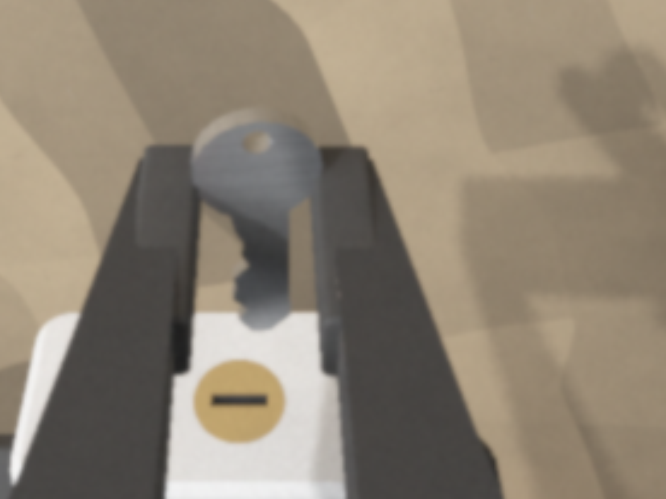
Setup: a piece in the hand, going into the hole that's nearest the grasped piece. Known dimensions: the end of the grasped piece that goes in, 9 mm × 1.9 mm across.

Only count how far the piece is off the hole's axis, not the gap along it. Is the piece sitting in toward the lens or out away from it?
out
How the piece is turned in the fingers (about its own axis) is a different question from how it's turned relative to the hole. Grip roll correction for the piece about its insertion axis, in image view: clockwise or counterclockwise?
clockwise
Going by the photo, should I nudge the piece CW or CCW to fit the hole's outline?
Nudge it 5.6° CW.
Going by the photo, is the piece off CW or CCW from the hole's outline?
It's off 5.6° CCW.
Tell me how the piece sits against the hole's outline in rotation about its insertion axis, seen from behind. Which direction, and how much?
Counterclockwise, 5.6 degrees
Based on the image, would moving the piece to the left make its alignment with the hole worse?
No
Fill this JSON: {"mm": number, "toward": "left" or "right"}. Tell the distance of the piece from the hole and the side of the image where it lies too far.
{"mm": 4, "toward": "right"}
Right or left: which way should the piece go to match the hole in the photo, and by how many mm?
Left, 4 mm
